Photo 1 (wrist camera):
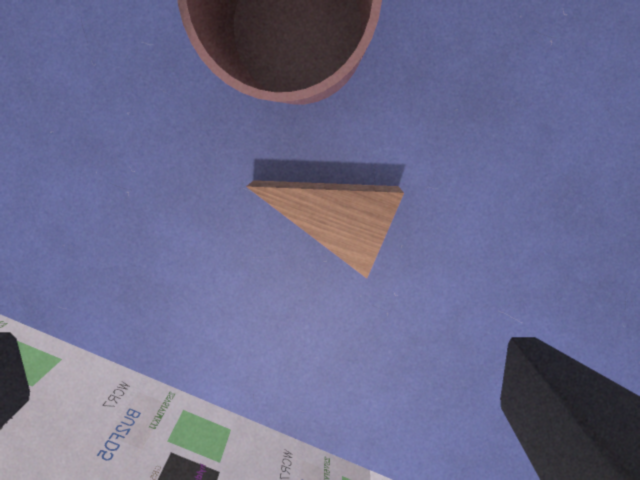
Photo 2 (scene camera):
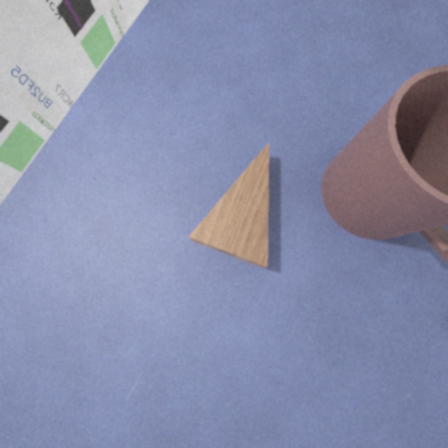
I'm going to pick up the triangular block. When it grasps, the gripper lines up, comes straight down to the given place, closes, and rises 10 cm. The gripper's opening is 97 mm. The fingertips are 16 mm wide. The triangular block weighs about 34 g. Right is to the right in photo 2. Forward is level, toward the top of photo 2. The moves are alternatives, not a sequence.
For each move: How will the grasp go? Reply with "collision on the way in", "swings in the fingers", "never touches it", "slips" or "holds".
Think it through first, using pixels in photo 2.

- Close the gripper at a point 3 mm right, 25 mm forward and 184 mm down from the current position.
Open fingertips: [261, 225] and [258, 113]
Their height above the table: 6 mm
Way in: a finger hits the triangular block at [256, 220].
Answer: collision on the way in

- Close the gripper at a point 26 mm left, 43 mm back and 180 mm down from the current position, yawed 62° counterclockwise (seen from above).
Open fingertips: [167, 220] and [283, 283]
Their height above the table: 9 mm
Way in: clear.
The fingers overlap it by 13 mm from their tips.
Width at the pads: 56 mm
Once gripped, the pads press on it head-on.
Weight: about 34 g
Center of mass: [241, 216], 27 mm horizontally from the middle of where it's gripped
The pads can hold that.
Answer: holds

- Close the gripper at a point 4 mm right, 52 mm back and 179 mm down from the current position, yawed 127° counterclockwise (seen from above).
Open fingertips: [210, 306] and [315, 224]
Their height above the table: 11 mm
Way in: a finger hits the mug at [415, 180].
Answer: collision on the way in
